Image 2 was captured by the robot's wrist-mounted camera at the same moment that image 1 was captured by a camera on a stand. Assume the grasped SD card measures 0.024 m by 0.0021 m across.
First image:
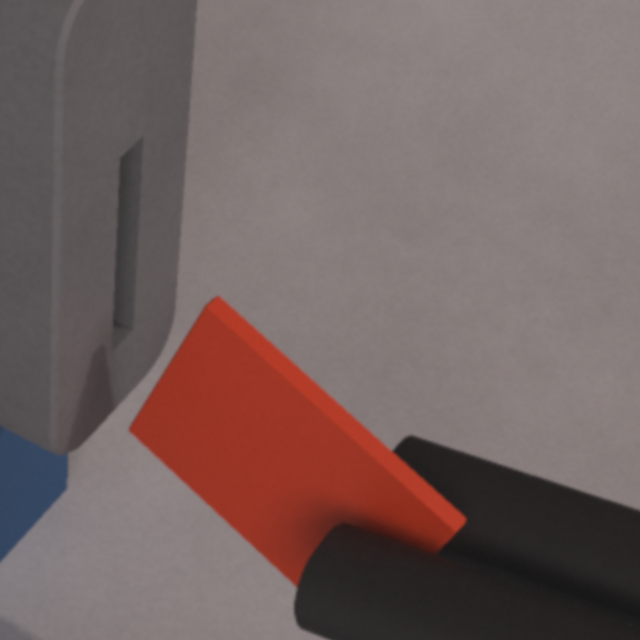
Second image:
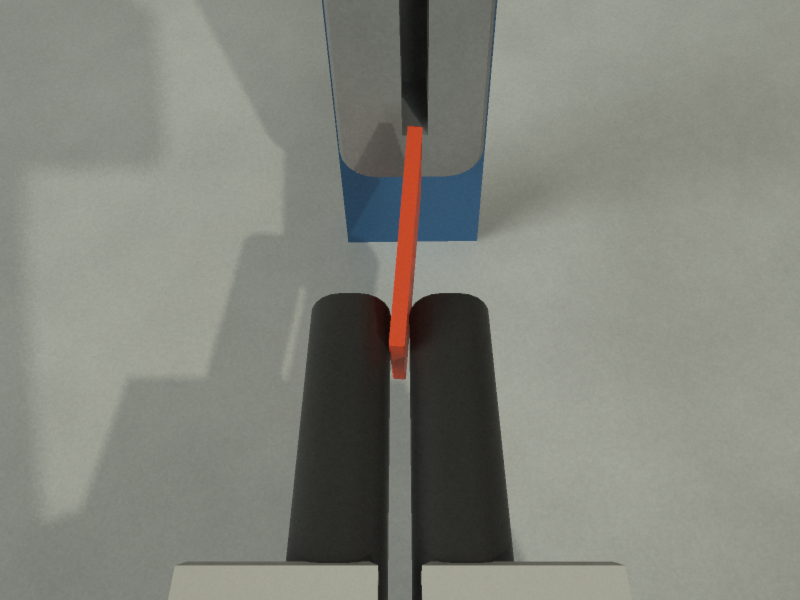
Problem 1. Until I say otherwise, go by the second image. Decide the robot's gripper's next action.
Swing the grasped SD card's rear end 5° right and 19° toward the camera, pivoting on its leading end. Shift the grasped SD card 12.9 mm toward the camera. Then guide it straight in.
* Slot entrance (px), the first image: (127, 247)
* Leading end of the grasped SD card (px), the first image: (170, 364)
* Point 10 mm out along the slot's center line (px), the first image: (213, 288)
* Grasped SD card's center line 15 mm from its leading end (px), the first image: (280, 465)
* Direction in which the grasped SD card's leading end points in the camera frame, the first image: [-0.72, -0.66, 0.21]
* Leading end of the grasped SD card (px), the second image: (415, 161)
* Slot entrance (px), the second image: (414, 70)
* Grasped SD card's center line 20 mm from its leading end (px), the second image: (404, 285)
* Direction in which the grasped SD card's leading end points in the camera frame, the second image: [0.08, -0.96, 0.27]
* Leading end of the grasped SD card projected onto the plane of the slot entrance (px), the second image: (414, 135)
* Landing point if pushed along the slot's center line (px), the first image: (122, 341)

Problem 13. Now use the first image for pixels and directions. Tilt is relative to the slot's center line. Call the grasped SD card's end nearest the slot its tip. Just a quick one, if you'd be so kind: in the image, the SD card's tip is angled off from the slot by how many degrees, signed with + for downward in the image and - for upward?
-17°

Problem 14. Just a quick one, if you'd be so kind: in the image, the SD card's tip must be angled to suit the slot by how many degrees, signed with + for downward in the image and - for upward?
+17°

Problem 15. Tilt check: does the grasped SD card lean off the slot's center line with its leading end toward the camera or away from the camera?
Toward

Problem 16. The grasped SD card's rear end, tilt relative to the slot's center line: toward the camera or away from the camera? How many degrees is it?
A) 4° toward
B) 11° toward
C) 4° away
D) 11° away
D
